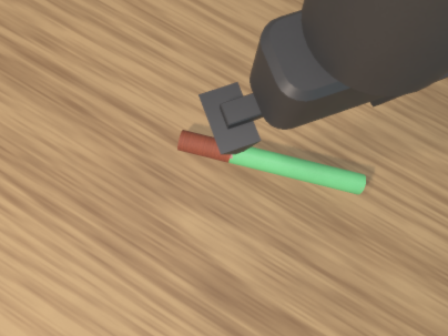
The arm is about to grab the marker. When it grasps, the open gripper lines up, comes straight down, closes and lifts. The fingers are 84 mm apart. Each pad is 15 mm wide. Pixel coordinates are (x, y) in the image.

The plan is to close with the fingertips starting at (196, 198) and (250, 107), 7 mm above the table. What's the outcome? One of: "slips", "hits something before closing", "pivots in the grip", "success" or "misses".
success
